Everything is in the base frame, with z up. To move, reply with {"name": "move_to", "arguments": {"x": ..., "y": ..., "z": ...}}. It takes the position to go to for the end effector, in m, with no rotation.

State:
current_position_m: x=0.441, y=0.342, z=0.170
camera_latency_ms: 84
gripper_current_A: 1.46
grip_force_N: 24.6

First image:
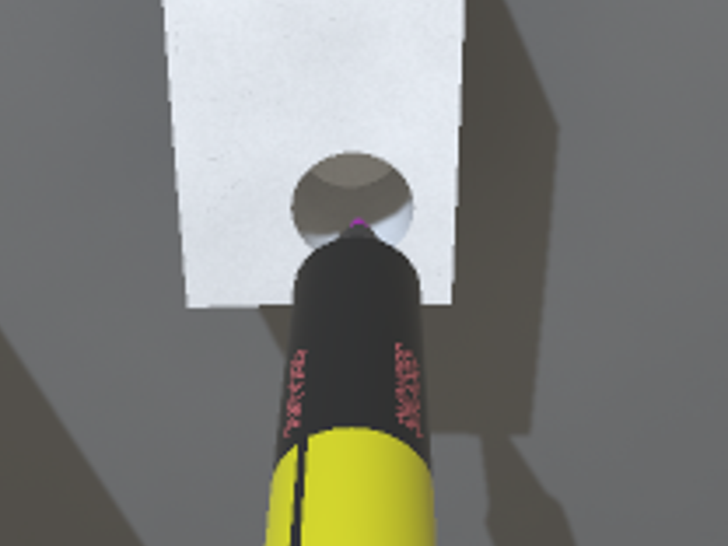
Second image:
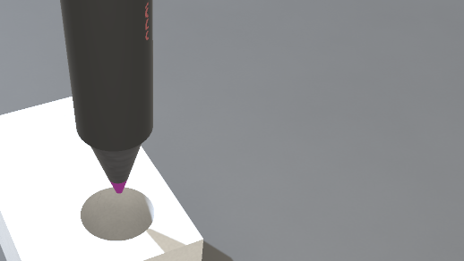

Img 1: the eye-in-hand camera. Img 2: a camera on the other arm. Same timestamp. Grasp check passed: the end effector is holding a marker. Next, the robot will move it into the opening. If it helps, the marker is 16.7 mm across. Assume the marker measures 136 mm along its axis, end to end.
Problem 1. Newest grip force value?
24.6 N
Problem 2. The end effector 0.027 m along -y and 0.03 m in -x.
{"name": "move_to", "arguments": {"x": 0.411, "y": 0.315, "z": 0.170}}
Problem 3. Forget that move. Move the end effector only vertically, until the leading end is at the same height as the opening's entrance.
{"name": "move_to", "arguments": {"x": 0.441, "y": 0.342, "z": 0.163}}
